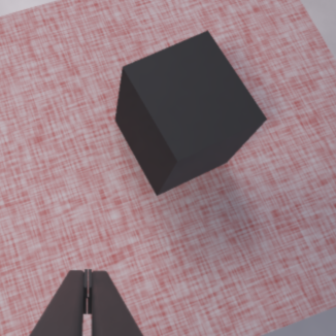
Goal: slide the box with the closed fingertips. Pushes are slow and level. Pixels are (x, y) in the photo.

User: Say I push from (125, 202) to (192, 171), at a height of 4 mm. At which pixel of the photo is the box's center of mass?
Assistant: (180, 119)

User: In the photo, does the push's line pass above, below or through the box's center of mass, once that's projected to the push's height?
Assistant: Below it

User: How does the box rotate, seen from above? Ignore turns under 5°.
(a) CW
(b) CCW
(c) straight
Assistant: b
